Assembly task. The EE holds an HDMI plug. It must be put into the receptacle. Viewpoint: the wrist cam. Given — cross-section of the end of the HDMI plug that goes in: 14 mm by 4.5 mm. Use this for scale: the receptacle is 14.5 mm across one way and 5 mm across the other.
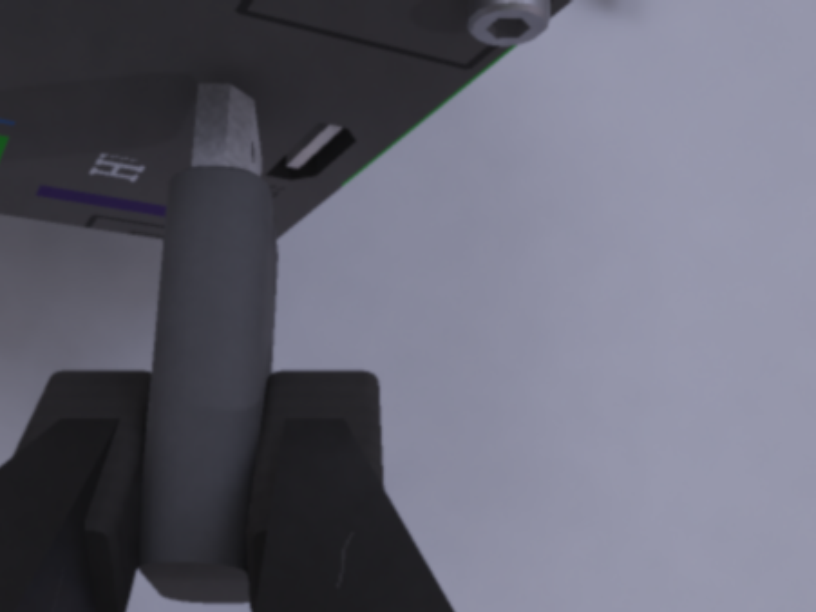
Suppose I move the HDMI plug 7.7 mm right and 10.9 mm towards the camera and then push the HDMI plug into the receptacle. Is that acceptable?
No. That move goes the wrong way. Tilt the HDMI plug's rear end 9° away from the camera, pivoting on its leading end. Turn it 25° clockwise, as seen from its rear end. Move the HDMI plug 7.7 mm right and 10.9 mm away from the camera. Then guide it straight in.
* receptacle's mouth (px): (313, 155)
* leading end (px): (233, 128)
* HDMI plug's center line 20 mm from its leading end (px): (218, 333)
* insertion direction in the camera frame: [0.02, -0.99, 0.17]
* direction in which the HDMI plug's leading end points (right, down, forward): [0.03, -0.95, 0.31]
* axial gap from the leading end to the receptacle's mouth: 2.5 mm
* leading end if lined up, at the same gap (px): (312, 178)
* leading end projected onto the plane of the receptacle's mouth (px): (233, 103)
